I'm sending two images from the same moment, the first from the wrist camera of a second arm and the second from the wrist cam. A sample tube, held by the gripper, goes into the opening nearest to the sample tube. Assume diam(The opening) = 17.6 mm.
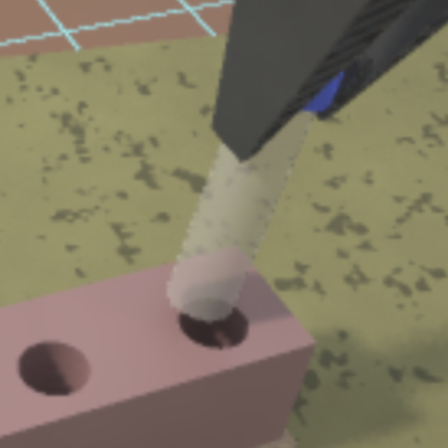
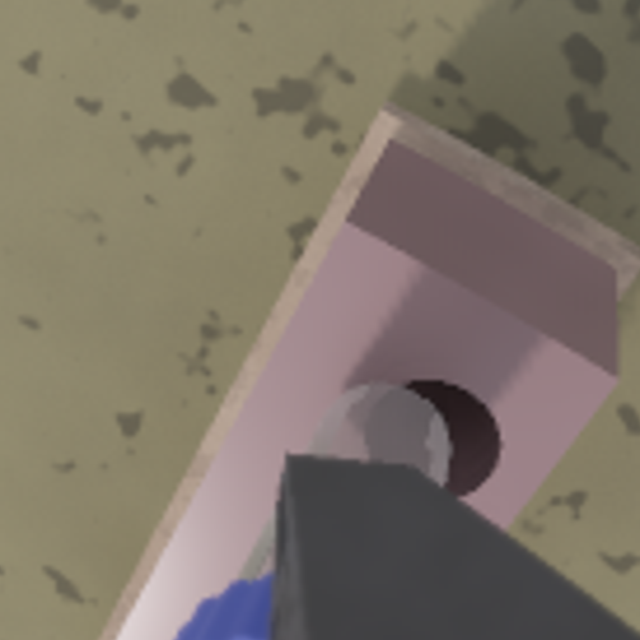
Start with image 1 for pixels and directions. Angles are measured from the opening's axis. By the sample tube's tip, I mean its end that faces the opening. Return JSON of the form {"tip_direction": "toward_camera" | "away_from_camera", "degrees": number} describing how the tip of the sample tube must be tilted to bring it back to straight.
{"tip_direction": "away_from_camera", "degrees": 9}
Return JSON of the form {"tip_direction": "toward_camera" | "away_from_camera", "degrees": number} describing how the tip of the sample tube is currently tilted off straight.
{"tip_direction": "toward_camera", "degrees": 9}
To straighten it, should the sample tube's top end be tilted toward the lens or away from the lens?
Toward the lens, 9 degrees.
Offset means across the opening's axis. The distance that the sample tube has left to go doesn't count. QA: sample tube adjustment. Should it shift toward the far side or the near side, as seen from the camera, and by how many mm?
Near side, 3 mm
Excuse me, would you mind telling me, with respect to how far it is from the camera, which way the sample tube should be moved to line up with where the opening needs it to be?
Nearer the camera
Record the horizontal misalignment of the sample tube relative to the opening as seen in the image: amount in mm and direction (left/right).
5 mm left
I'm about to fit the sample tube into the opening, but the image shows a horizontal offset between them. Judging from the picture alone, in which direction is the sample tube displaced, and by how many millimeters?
Left, 5 mm.
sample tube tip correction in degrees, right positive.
6
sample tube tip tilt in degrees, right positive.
-6
